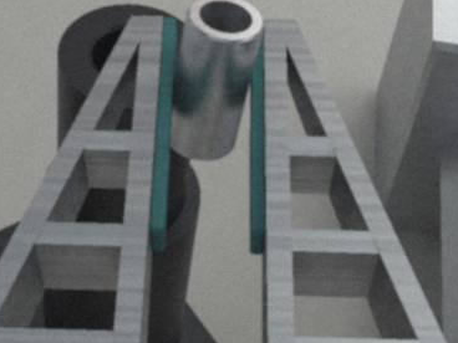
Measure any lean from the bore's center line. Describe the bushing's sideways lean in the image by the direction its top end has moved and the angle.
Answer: Right, 4°
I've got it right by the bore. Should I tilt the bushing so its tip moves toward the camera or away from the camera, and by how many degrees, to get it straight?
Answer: Tip away from the camera, 7°
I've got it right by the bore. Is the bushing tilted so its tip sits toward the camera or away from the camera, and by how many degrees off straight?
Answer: Tip toward the camera, 7°
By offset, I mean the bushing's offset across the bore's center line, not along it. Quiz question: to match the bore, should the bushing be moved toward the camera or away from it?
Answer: Away from it
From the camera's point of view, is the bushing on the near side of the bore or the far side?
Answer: The near side.
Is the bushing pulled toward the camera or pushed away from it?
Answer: pulled
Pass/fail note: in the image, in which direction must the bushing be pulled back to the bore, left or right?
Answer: Left
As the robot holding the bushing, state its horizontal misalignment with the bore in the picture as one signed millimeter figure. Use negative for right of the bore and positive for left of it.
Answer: -8.3 mm
